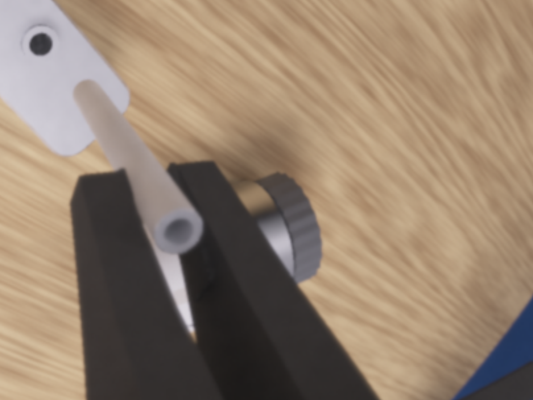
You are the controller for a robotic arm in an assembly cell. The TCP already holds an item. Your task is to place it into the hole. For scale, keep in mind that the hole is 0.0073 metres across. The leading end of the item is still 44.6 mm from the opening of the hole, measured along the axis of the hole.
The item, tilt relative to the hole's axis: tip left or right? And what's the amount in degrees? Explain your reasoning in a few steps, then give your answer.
Tip at (87, 94)
50 mm back along its center line: (143, 178)
If it were straight, that would be at (176, 192)
The difference has a component of 33.9 px left
At about 5.45 px/mm, that's 33.9 / 5.45 = 6.2 mm
Its back end leans asin(6.2 / 50) = 7° that way, so its tip points right
=> Right, 7°
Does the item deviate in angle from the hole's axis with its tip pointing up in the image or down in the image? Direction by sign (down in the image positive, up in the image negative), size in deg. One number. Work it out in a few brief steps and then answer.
Tip at (87, 94)
50 mm back along its center line: (143, 178)
If it were straight, that would be at (176, 192)
The difference has a component of 15.6 px up in the image
At about 5.45 px/mm, that's 15.6 / 5.45 = 2.9 mm
Its back end leans asin(2.9 / 50) = 3° that way, so its tip points down in the image
=> +3
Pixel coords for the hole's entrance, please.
(41, 44)
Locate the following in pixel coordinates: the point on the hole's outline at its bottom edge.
(40, 56)
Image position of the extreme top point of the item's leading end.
(88, 79)
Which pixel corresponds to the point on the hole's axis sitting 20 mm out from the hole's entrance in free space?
(59, 64)
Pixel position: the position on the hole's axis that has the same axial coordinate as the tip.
(87, 94)
